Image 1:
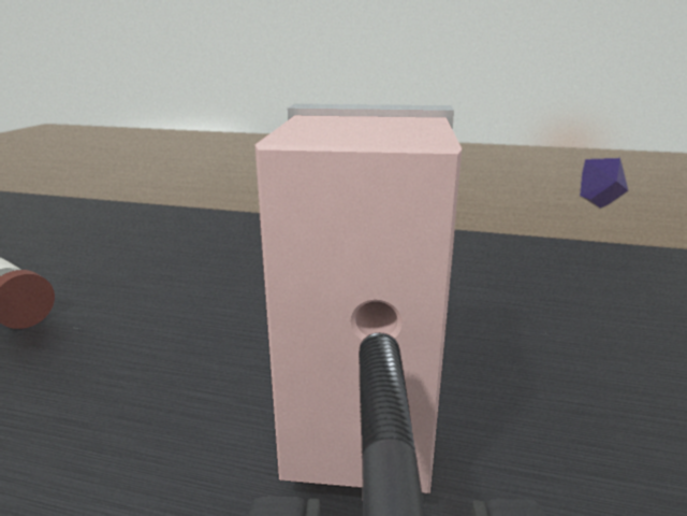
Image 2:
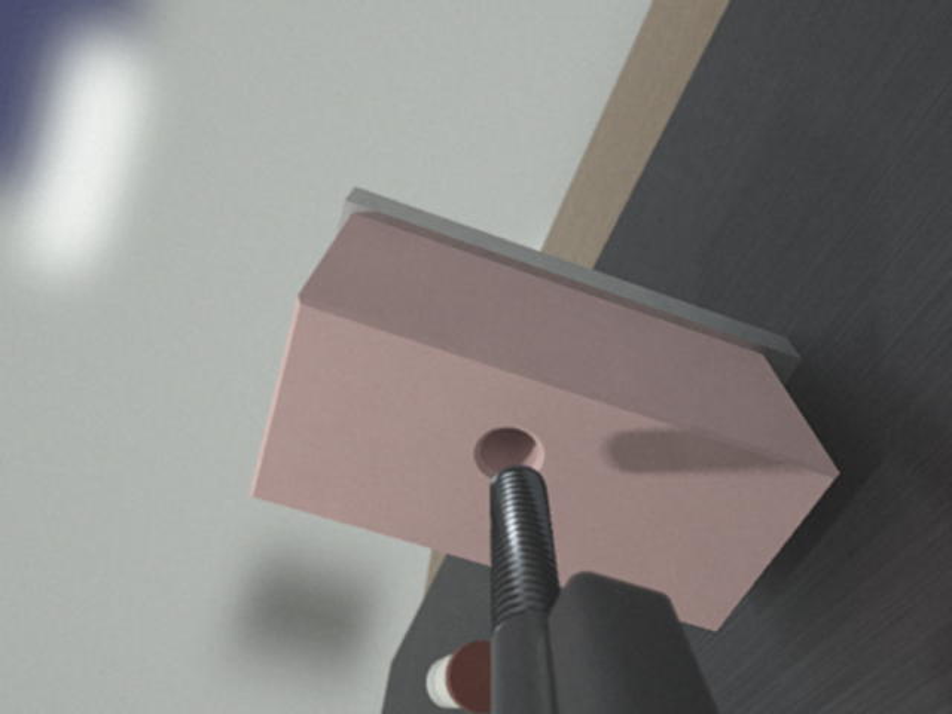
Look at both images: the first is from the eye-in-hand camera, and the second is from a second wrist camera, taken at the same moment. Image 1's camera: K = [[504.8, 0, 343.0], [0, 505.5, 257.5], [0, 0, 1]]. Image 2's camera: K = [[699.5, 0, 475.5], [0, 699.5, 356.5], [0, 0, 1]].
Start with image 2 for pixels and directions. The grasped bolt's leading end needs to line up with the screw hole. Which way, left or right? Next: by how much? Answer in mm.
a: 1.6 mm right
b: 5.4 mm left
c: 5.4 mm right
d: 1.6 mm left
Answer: d
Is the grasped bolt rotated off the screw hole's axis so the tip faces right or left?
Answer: left
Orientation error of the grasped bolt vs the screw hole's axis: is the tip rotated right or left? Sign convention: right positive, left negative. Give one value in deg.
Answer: -2
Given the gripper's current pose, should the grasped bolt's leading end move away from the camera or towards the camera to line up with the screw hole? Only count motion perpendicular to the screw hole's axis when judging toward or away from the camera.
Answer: away
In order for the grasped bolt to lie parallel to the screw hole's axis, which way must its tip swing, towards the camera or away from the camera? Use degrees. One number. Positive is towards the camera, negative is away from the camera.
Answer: +5
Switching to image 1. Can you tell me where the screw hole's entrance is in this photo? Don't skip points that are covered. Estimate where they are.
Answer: (376, 322)
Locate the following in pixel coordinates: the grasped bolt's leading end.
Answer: (379, 349)
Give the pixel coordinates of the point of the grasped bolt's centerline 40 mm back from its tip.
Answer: (391, 487)
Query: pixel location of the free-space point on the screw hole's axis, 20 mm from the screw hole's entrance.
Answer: (371, 369)
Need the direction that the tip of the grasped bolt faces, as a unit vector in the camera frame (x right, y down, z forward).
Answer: [0.01, -0.40, 0.91]
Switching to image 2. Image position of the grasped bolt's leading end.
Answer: (518, 487)
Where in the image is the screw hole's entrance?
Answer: (509, 455)
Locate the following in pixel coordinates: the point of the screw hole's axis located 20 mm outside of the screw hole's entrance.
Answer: (508, 531)
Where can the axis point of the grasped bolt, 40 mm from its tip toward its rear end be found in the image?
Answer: (532, 679)
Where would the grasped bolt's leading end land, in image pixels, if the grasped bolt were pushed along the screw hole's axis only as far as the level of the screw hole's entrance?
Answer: (517, 452)
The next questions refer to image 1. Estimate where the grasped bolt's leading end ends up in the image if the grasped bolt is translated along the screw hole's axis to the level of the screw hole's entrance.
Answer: (380, 326)
